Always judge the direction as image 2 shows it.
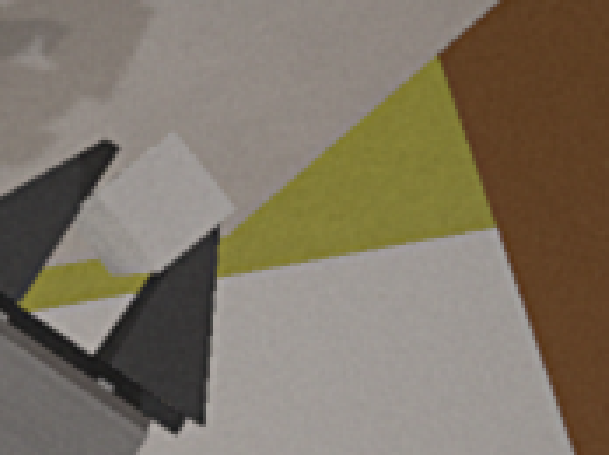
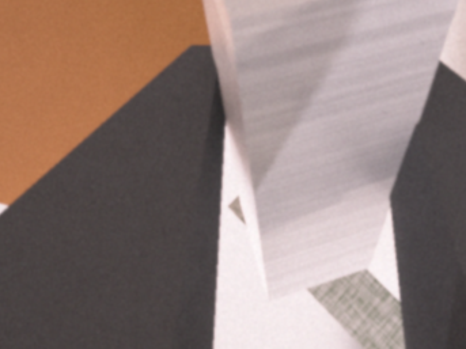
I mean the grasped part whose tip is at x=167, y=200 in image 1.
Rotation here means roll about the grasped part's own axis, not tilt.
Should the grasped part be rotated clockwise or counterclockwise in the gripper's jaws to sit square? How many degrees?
Clockwise, 17°

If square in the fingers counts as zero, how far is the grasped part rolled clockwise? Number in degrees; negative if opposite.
-17

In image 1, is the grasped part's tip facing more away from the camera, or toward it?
Toward
